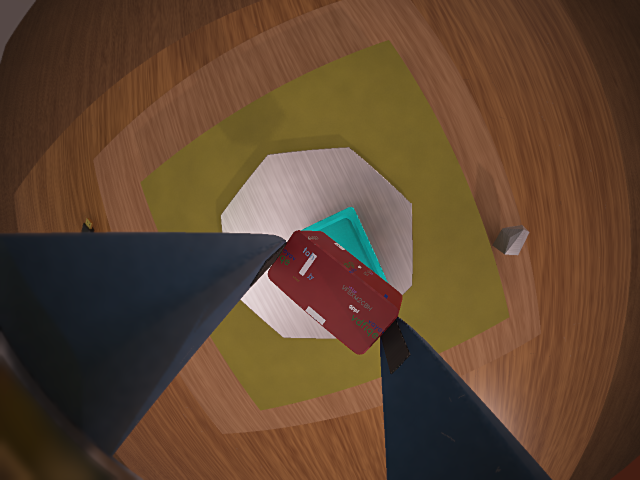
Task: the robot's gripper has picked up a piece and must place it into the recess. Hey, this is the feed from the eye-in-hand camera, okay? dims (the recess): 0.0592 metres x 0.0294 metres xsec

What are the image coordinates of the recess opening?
(347, 266)

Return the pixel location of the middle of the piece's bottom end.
(345, 282)

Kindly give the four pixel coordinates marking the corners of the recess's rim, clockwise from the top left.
(307, 235), (348, 216), (385, 296), (345, 312)

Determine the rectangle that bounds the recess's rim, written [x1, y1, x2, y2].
[307, 216, 385, 312]

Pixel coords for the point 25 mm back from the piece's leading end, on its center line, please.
(330, 291)

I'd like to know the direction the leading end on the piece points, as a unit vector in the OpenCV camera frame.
[0.32, -0.02, 0.95]

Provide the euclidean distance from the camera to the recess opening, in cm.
18.0 cm

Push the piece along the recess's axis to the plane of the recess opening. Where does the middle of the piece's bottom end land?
(347, 266)

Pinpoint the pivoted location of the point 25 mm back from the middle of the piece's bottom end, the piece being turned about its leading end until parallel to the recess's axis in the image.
(343, 299)

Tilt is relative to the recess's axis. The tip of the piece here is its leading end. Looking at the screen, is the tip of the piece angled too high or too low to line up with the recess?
Too low

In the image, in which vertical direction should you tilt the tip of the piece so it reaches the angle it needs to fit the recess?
Up

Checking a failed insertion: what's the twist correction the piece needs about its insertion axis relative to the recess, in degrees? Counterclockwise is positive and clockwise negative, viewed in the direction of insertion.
-29°

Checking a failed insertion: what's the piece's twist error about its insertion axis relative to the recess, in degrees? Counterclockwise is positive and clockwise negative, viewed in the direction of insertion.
29°
